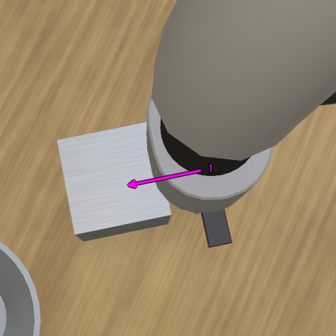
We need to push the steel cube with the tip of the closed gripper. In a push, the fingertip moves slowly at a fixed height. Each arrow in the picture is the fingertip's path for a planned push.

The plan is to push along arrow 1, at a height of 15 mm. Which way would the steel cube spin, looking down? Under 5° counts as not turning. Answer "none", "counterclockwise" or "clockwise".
none
